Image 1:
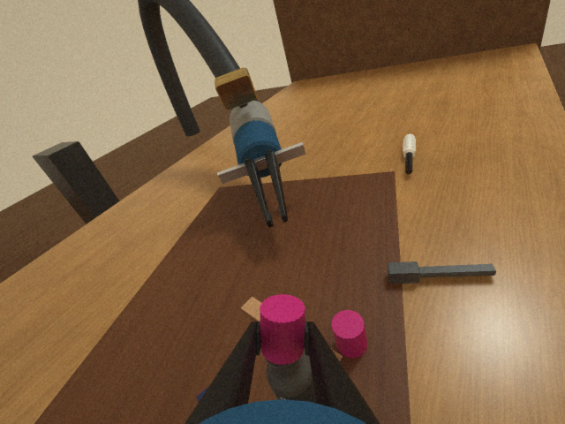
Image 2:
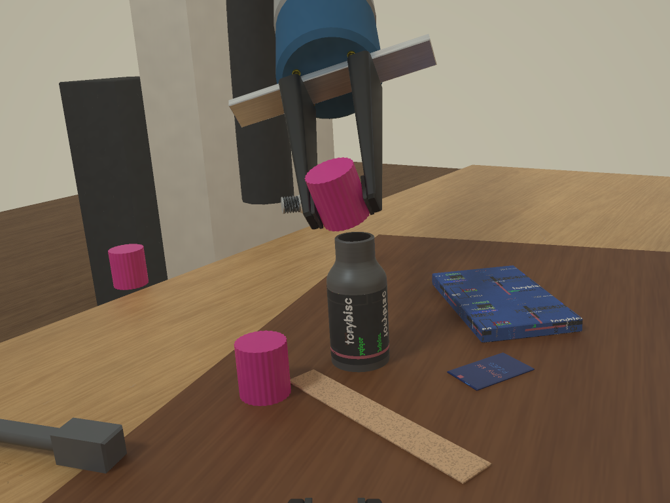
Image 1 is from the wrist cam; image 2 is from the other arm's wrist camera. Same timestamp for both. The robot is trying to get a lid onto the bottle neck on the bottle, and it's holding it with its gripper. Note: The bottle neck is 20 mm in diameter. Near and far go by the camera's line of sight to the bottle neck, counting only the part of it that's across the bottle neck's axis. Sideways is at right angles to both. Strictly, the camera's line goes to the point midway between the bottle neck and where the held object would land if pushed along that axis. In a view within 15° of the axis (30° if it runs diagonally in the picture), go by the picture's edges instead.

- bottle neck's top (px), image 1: (280, 350)
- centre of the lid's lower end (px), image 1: (282, 347)
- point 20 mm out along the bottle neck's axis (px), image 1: (271, 332)
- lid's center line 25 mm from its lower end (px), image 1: (282, 311)
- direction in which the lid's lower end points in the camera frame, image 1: [0.00, 0.95, 0.32]
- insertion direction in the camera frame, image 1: [0.25, 0.80, 0.55]
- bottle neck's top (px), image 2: (354, 236)
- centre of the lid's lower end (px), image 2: (347, 217)
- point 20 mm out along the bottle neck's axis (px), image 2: (352, 197)
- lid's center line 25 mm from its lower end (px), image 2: (330, 174)
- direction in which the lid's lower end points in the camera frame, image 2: [0.33, 0.80, 0.50]
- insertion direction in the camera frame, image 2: [0.06, 0.95, 0.29]
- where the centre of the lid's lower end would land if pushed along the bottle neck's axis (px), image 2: (347, 235)
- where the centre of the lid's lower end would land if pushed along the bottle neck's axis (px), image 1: (286, 355)
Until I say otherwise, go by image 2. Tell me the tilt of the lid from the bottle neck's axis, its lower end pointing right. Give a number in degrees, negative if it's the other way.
16
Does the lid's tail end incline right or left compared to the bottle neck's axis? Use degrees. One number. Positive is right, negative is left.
-16
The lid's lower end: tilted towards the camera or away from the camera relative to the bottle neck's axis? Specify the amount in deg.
away, 15°
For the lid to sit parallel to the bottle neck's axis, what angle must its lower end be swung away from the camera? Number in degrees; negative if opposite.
-15
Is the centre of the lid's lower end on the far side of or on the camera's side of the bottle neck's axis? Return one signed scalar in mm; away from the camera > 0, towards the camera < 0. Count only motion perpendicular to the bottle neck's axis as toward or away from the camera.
4
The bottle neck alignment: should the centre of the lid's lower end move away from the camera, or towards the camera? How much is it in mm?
towards, 4 mm
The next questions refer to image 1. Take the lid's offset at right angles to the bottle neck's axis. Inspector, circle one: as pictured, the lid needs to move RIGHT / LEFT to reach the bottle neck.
Left
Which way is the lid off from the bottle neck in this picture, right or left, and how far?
Right, 2 mm
